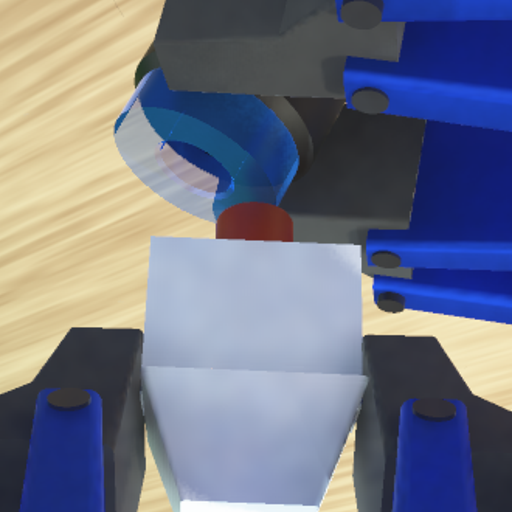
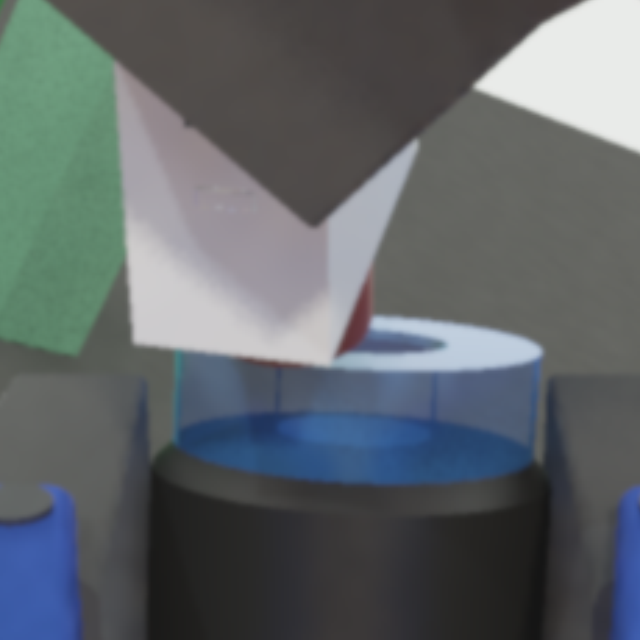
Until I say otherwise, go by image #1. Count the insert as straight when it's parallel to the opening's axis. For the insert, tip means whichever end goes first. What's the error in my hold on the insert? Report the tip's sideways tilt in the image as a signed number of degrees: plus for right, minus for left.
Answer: -22.6°

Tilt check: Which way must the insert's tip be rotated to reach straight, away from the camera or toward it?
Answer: The tip must be rotated 8.2° toward the camera.

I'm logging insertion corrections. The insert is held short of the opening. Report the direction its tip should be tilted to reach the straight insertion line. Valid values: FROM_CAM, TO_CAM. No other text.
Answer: TO_CAM

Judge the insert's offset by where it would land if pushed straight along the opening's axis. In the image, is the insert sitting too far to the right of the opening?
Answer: Yes

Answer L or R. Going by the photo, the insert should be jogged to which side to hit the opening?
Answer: L
